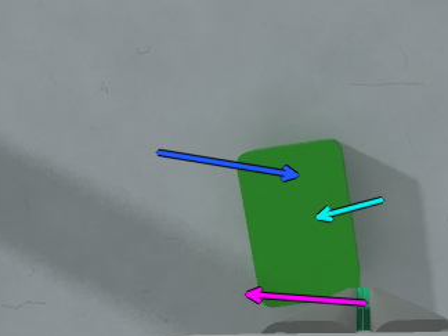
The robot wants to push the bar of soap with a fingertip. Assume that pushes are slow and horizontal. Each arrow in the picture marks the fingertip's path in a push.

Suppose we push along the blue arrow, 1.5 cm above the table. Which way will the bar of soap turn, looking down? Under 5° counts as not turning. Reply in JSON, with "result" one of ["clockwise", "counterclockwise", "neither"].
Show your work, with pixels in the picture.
The push goes from [159, 152] to [295, 175].
In the picture, it goes mostly right.
The center of mass is at [301, 221].
The push's line passes above the center of mass.
Pushing right, above the center of mass, turns it clockwise.
Answer: {"result": "clockwise"}
